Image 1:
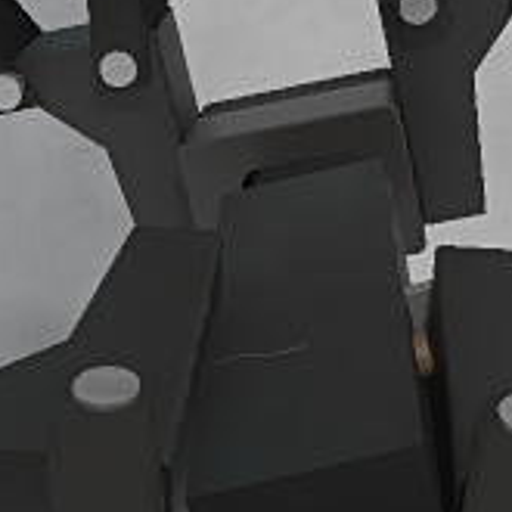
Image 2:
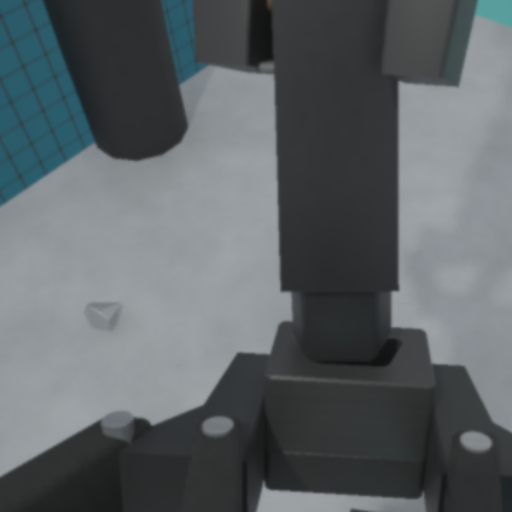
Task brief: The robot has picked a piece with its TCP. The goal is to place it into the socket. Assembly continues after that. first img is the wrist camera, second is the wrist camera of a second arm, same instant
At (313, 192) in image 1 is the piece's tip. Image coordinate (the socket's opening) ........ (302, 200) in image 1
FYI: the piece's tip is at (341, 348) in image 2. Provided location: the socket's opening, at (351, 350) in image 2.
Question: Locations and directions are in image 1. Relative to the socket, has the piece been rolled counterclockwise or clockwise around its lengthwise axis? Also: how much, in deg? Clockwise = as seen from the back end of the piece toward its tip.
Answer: counterclockwise, 1 degree
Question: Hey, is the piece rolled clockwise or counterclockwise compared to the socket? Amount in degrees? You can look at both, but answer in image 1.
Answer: counterclockwise, 1 degree
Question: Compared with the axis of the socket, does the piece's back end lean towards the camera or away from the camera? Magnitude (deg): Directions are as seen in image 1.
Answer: towards, 1 degree
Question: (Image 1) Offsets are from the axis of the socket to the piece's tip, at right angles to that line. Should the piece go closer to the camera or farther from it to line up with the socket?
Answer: Farther
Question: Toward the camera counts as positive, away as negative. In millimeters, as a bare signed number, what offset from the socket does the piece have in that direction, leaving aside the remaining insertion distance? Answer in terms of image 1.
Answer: 1
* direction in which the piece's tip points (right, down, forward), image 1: [-0.02, -0.16, 0.99]
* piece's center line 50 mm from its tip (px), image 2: (337, 51)
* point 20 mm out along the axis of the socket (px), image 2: (357, 245)
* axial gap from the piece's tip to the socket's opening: 1 mm
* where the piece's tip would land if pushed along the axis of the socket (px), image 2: (341, 351)
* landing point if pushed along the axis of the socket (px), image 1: (313, 191)
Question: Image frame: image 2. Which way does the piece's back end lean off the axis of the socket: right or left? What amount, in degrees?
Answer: left, 3 degrees
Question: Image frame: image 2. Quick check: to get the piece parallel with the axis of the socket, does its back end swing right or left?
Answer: right
